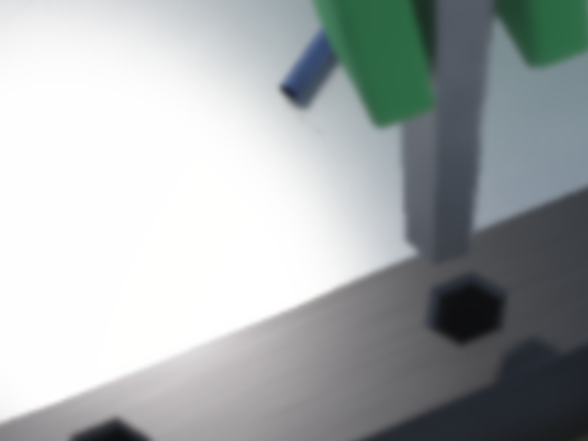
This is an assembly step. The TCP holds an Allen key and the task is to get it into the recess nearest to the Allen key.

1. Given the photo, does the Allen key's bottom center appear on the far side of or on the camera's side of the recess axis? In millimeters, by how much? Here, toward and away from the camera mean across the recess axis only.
2.7 mm to the far side
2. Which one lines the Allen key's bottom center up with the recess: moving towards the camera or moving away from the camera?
towards
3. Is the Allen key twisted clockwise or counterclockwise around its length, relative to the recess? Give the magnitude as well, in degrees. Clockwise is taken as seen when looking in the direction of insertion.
4° clockwise
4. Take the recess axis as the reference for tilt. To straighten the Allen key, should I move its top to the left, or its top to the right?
Top to the left
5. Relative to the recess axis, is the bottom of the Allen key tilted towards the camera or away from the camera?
away
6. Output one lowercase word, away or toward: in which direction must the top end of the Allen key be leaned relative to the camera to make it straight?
away
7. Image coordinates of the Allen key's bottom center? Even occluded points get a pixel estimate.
(440, 233)
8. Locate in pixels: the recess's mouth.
(466, 308)
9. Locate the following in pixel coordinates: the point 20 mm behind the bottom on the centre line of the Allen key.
(442, 147)
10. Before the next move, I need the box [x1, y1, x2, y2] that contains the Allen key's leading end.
[410, 206, 470, 261]
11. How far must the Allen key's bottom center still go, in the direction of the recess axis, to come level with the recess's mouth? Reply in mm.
12.5 mm
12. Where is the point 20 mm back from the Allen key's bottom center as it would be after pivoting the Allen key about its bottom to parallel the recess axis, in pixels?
(405, 115)
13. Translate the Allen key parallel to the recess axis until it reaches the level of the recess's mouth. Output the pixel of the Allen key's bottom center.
(458, 293)
